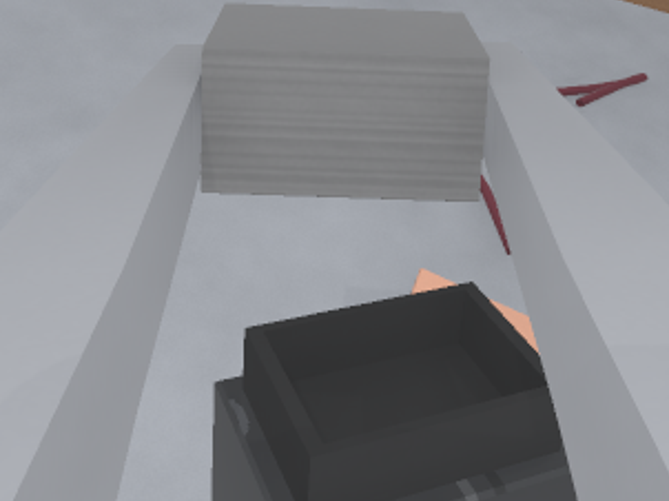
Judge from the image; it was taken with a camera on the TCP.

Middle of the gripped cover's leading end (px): (339, 161)
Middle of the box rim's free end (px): (402, 357)
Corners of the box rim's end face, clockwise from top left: (244, 327), (472, 281), (570, 388), (310, 457)
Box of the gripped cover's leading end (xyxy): [200, 125, 478, 203]
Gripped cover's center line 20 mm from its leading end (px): (345, 29)
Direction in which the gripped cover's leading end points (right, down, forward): [-0.04, 0.97, 0.22]
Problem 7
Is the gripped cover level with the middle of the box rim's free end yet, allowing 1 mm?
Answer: No
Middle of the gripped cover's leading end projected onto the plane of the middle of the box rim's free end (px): (334, 241)
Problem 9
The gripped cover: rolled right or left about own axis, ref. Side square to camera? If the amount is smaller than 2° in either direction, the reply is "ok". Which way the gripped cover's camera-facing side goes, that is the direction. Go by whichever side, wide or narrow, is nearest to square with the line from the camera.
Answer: ok
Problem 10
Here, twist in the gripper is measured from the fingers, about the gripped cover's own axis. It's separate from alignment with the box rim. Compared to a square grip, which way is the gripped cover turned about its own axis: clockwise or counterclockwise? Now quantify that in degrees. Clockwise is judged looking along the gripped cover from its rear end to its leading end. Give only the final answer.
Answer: 0°
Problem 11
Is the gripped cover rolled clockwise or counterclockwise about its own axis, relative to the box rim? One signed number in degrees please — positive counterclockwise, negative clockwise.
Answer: -23
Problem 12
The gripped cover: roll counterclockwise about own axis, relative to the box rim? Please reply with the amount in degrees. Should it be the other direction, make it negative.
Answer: -23
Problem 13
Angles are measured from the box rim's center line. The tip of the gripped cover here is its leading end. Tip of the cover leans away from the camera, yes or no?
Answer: No
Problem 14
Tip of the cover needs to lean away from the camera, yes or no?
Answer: Yes
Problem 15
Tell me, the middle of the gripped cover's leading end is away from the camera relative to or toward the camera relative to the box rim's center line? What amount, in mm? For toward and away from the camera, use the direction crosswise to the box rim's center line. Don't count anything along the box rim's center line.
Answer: Away, 25.7 mm
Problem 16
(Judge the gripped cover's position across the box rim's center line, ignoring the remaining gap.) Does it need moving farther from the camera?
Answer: No.
